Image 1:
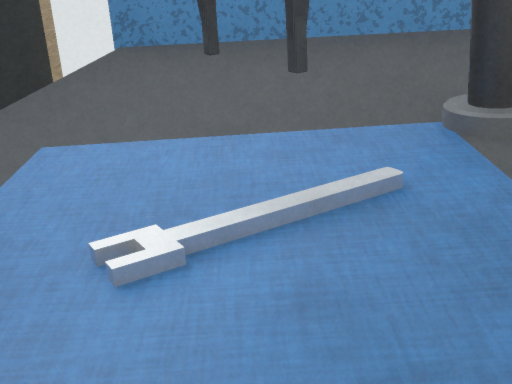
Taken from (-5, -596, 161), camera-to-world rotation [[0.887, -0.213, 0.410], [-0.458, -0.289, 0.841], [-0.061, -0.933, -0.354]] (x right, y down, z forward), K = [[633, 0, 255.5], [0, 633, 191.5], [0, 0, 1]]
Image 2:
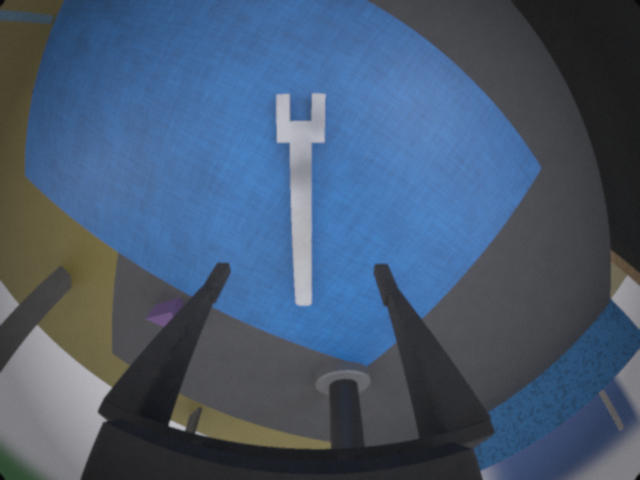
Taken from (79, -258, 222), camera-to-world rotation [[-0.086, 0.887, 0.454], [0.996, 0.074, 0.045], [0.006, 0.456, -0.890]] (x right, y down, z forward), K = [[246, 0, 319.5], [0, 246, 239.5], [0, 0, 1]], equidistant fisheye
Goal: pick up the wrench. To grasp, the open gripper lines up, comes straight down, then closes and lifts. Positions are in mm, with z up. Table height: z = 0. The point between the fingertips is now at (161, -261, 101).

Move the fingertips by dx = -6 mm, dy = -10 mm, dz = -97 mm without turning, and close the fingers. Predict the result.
It's held firmly, and lifts cleanly.
